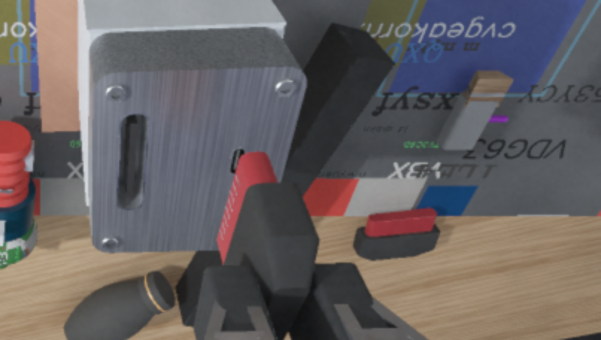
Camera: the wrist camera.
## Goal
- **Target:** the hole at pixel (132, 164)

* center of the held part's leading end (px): [240, 201]
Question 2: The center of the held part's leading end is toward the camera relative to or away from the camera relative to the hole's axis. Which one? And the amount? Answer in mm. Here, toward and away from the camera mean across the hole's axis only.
toward, 4.3 mm
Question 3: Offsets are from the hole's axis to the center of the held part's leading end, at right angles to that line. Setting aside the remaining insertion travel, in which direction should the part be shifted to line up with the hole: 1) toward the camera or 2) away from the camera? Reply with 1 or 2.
2
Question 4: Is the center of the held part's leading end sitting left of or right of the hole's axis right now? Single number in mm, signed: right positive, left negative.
23.2
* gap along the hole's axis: 26.8 mm
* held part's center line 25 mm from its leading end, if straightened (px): [272, 289]
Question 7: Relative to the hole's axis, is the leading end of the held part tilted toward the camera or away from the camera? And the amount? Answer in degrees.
toward, 7.5°
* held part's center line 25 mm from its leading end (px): [270, 298]
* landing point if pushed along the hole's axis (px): [215, 130]
